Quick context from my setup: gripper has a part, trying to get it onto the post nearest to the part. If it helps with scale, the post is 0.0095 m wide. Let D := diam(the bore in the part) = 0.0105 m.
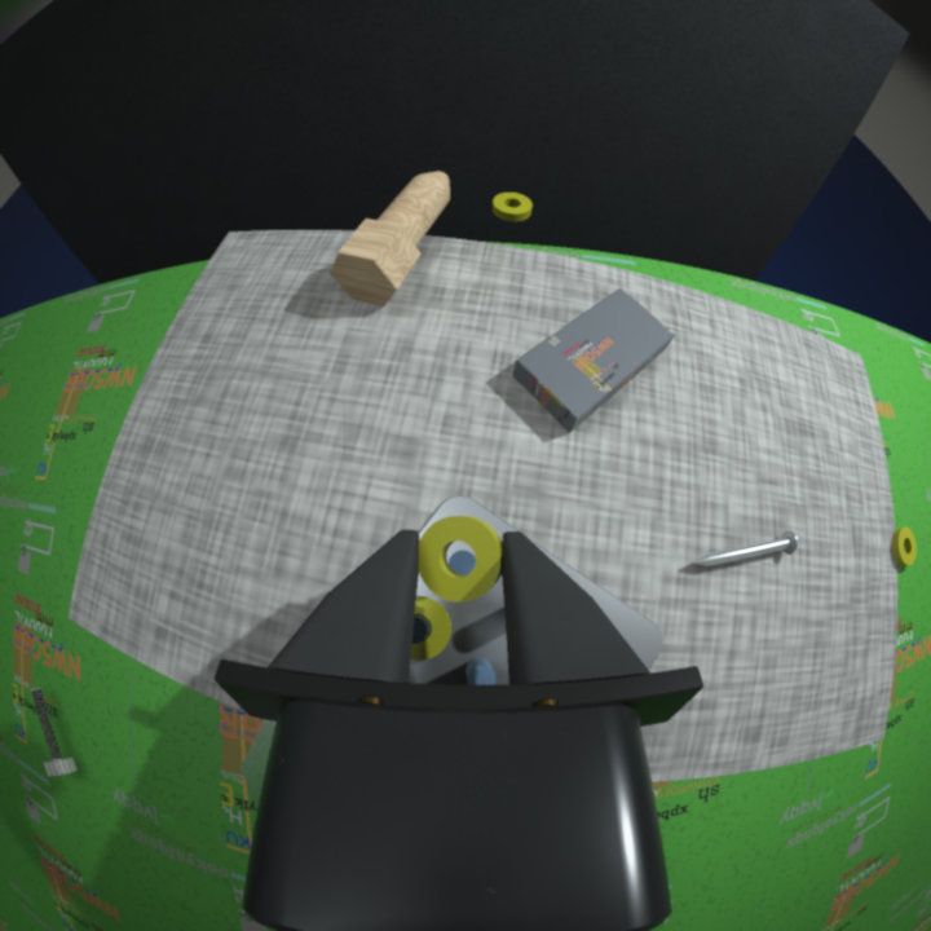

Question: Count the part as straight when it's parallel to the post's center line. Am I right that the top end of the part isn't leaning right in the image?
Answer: Yes
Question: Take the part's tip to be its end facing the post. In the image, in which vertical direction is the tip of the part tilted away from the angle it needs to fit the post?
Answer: Up
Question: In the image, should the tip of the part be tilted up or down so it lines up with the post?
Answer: down
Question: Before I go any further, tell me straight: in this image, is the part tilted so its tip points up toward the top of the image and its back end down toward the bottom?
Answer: Yes
